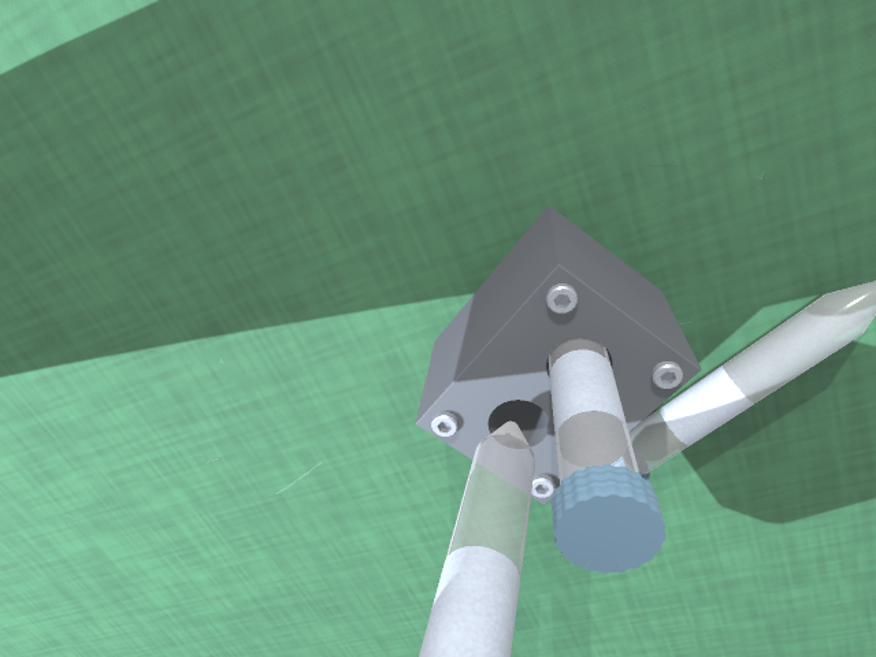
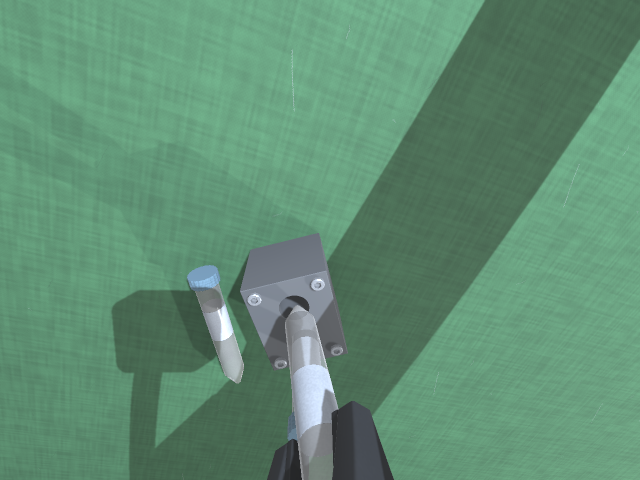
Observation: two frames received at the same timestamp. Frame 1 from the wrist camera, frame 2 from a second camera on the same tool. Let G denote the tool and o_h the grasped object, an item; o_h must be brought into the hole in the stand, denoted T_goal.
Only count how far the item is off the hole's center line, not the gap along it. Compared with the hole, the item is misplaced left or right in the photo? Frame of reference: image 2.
Right
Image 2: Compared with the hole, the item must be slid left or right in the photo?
Left
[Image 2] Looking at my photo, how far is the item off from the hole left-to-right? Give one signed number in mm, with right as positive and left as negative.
+2 mm
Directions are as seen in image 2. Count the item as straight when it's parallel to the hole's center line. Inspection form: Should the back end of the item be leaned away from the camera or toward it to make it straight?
The back end should be leaned 4° away from the camera.
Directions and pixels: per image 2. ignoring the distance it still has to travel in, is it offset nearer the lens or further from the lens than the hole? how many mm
nearer the lens, 1 mm
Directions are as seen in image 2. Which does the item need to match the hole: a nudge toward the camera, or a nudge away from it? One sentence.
It needs a nudge away from the camera.
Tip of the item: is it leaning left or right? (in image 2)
Left.
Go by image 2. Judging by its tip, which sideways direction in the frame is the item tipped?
Left
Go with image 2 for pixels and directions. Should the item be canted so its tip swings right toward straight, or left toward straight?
Right
